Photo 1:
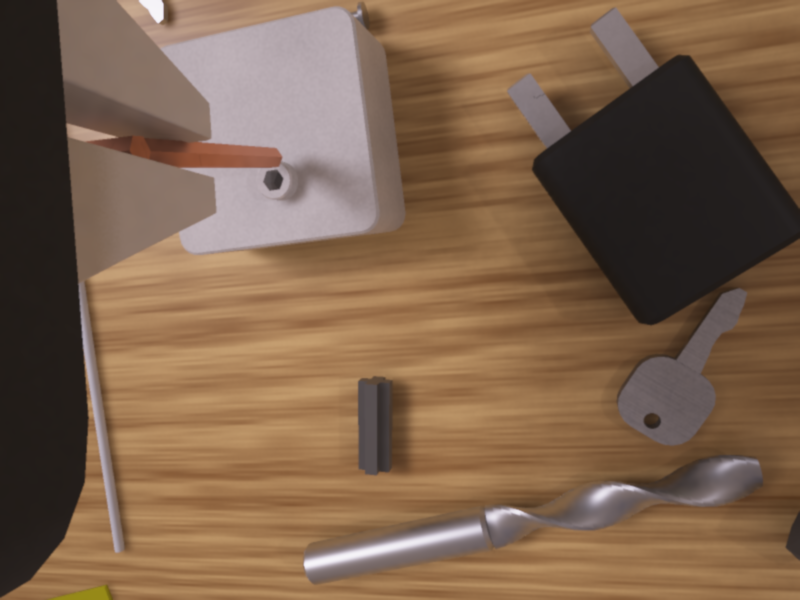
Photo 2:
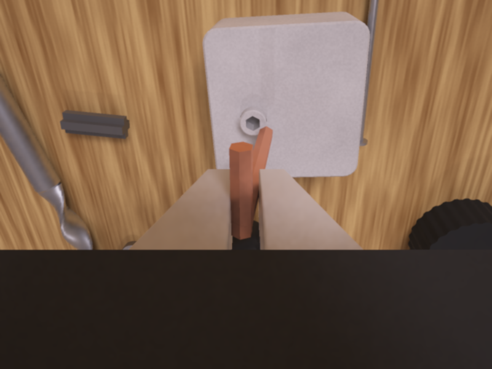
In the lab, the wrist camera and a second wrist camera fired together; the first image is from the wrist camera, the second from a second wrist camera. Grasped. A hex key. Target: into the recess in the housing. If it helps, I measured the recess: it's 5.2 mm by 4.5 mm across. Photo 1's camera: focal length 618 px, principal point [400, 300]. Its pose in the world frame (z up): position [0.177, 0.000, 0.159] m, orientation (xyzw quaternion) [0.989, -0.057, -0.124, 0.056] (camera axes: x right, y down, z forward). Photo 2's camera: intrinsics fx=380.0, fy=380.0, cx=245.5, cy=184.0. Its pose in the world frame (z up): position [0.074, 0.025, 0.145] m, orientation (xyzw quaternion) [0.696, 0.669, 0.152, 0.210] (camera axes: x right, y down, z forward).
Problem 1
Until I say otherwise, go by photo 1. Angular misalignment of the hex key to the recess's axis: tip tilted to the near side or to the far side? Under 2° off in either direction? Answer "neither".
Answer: neither

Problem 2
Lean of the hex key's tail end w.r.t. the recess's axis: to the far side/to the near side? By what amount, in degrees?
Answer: near side, 1°

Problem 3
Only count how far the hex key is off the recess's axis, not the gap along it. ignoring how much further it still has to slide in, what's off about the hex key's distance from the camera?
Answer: it's too close

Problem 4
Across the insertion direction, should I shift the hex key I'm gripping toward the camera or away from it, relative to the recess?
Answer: I should shift it away from the camera.

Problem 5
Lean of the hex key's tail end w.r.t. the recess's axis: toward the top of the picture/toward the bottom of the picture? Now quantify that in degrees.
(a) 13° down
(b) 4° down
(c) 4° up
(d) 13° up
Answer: b

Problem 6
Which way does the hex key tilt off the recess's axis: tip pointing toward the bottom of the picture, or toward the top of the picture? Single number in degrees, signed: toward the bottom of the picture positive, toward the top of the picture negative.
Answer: -4
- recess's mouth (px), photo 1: [273, 180]
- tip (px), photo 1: [273, 158]
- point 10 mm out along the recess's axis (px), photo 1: [252, 177]
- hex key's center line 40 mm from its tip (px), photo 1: [165, 153]
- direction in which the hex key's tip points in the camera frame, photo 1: [0.23, -0.20, 0.95]
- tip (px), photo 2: [266, 132]
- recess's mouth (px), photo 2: [252, 123]
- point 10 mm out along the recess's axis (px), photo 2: [251, 135]
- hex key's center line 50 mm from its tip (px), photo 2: [241, 225]
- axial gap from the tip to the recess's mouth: 3 mm
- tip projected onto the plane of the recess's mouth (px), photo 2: [266, 129]
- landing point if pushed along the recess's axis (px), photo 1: [279, 159]
